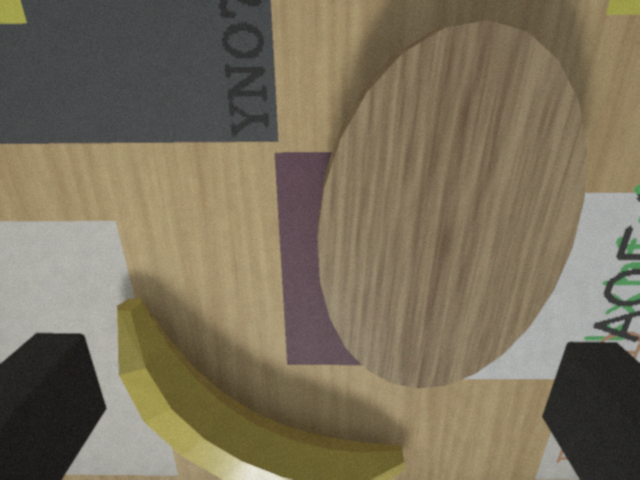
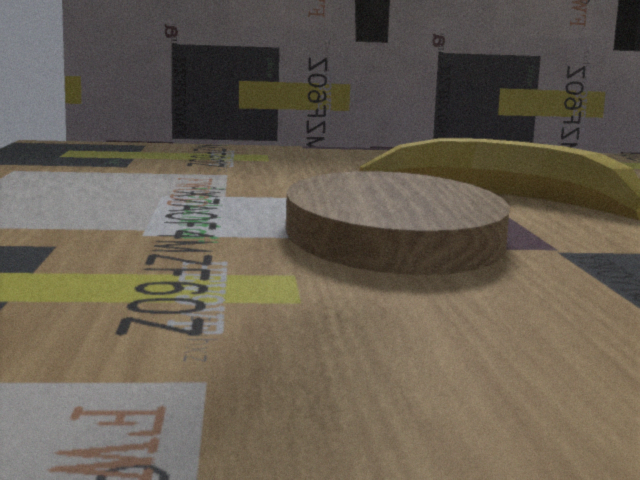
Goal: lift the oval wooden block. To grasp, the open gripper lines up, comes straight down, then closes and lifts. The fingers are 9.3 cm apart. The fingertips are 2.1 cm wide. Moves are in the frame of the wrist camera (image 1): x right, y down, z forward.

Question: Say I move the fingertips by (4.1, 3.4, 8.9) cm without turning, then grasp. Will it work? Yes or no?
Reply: No

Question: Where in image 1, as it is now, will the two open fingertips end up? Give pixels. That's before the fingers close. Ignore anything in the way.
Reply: (309, 383) and (526, 387)
